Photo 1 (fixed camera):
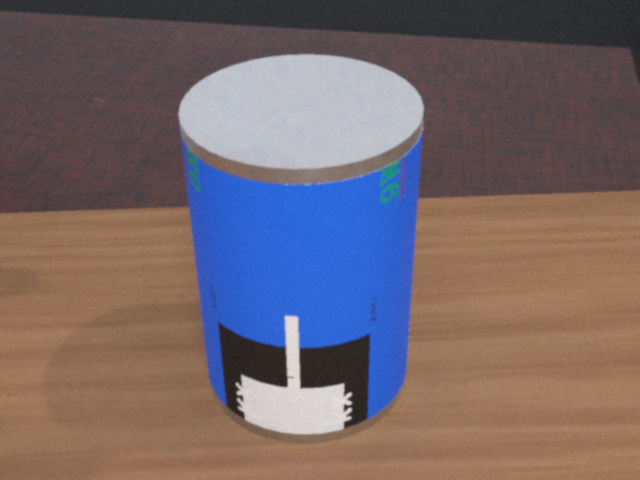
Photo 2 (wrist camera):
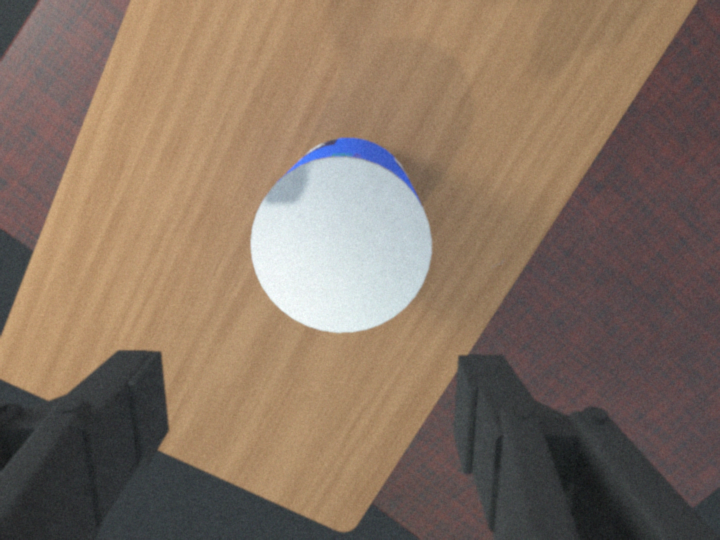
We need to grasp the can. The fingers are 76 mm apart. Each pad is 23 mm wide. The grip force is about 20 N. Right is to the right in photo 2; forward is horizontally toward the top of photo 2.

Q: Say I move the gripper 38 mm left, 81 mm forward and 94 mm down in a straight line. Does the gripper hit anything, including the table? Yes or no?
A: No
